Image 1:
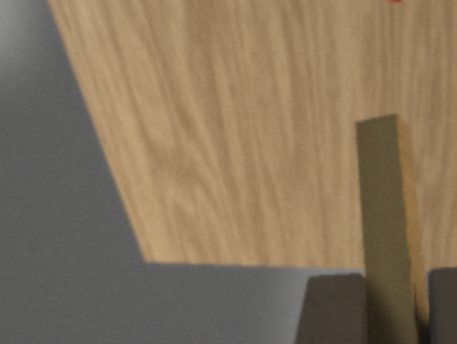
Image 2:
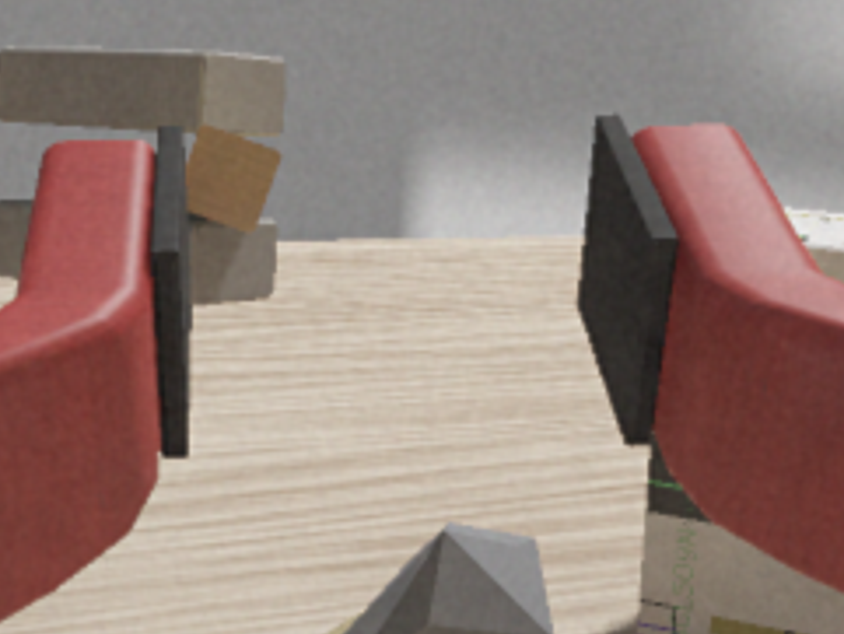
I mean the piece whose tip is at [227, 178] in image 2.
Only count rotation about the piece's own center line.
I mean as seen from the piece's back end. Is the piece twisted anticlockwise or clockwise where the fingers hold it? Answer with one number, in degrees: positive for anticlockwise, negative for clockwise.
17.0
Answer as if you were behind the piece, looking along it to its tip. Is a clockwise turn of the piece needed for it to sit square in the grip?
yes
